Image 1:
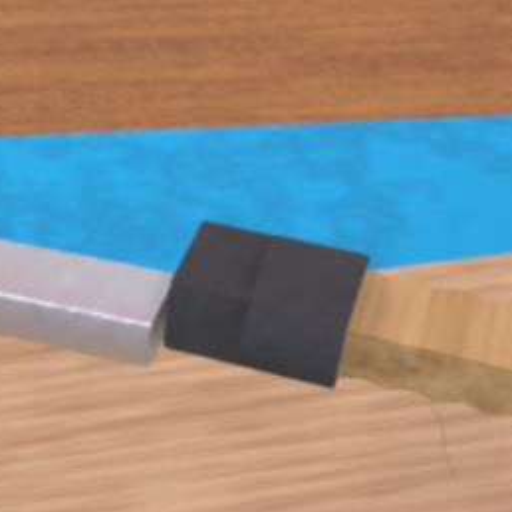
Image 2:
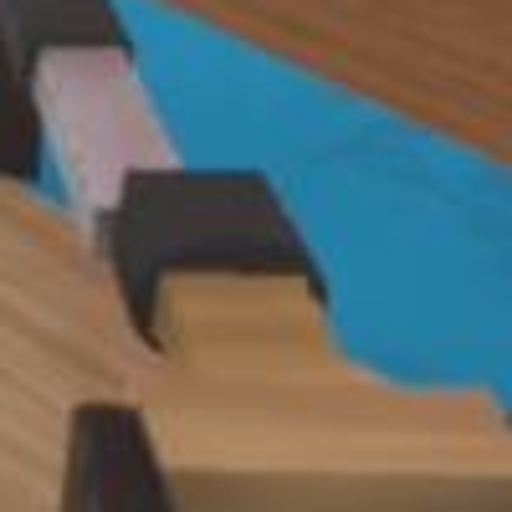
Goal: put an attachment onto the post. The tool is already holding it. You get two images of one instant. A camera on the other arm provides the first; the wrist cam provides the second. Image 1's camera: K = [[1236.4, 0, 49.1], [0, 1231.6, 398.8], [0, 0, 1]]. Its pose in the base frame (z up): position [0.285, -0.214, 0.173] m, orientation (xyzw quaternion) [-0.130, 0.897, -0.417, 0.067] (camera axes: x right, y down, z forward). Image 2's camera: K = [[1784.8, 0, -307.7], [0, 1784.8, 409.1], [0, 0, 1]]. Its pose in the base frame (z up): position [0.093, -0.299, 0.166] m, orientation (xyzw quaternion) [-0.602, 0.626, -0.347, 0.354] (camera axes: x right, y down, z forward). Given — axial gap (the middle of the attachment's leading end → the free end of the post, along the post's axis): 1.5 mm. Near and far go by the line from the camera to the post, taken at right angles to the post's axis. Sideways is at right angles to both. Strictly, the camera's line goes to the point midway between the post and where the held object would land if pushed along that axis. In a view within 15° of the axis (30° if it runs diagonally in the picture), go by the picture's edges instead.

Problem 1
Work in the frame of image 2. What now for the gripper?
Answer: Tilt the attachment's back end 2° towards the camera, pivoting on its leading end. Move the attachment 0.61 cm left and 0.17 cm away from the camera. Then guide it straight on.

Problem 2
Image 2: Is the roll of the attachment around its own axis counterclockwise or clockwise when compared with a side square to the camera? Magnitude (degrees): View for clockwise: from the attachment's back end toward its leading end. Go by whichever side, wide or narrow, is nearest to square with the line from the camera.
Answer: 28° clockwise
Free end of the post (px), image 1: [163, 320]
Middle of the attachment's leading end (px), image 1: [183, 282]
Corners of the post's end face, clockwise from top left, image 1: [178, 272], [175, 316], [148, 370], [150, 324]
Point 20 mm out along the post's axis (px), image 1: [293, 347]
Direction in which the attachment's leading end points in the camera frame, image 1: [-0.94, -0.25, 0.25]
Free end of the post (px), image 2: [146, 234]
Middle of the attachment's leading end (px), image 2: [187, 210]
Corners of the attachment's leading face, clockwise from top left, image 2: [123, 166], [265, 168], [249, 253], [111, 250]
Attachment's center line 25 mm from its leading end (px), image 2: [226, 302]
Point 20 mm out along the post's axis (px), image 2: [174, 301]
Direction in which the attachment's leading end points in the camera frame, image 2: [0.04, -0.54, 0.84]
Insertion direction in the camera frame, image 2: [0.04, -0.51, 0.86]
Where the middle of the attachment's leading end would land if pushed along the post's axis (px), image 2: [184, 205]
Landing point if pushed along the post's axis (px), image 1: [173, 280]
